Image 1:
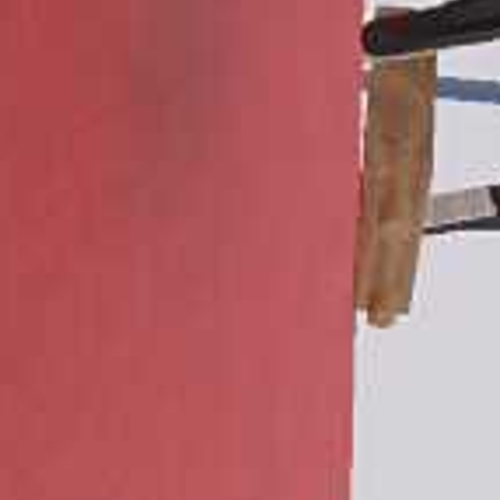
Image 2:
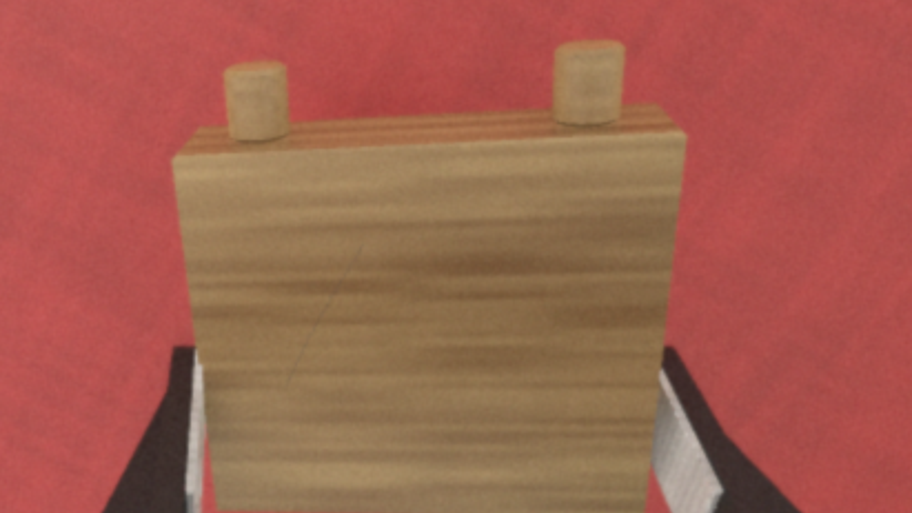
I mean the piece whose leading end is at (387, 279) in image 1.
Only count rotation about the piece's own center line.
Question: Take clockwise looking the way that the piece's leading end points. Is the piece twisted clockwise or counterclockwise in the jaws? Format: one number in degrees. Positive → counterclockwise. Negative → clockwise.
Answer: 9
